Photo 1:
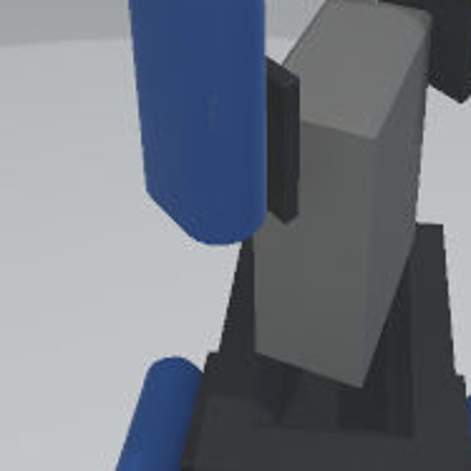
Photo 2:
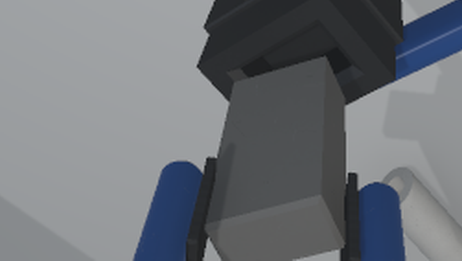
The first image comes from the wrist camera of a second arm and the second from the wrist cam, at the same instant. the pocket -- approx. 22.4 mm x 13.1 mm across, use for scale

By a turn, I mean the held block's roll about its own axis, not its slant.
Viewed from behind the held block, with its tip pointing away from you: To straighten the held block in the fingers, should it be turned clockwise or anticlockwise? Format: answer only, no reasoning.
clockwise
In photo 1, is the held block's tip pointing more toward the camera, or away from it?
away
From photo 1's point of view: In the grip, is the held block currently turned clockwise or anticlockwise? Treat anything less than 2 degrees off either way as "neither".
anticlockwise
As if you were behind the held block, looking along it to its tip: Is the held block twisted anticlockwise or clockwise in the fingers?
anticlockwise
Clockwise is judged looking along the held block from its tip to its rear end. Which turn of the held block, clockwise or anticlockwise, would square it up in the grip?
anticlockwise
